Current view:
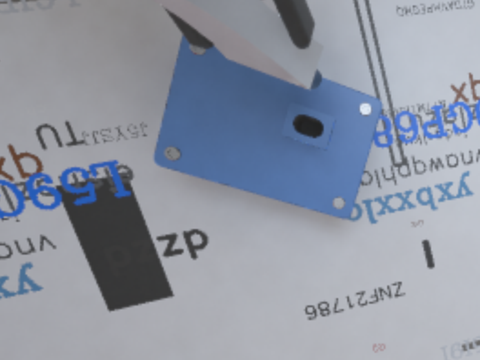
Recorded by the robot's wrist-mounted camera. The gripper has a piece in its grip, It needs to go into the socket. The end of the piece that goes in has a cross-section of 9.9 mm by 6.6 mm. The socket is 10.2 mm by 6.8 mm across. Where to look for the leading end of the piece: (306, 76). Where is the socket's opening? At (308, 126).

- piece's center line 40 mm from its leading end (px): (229, 16)
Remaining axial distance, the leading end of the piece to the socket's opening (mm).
Unclear when looking along the axis: probably 3 to 21 mm. A look from the side would help.
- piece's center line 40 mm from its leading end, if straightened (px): (284, 39)
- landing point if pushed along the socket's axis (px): (313, 87)
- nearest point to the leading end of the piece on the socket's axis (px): (301, 120)
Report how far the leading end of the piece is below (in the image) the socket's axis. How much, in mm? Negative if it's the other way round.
-13
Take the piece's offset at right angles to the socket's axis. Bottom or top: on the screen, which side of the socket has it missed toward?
top
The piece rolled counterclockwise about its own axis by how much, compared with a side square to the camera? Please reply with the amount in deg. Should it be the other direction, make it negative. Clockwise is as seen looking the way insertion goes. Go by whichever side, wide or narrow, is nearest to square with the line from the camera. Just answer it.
+18
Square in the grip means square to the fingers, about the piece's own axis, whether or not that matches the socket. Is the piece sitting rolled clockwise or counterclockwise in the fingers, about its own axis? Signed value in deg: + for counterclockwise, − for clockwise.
-20
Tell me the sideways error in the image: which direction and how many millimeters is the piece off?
Right, 2 mm
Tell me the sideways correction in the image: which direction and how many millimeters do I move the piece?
Left, 2 mm
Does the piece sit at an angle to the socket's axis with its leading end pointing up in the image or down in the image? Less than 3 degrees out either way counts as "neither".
down
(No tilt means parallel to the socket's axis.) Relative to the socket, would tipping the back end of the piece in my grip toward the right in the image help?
Yes
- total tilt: 17 degrees
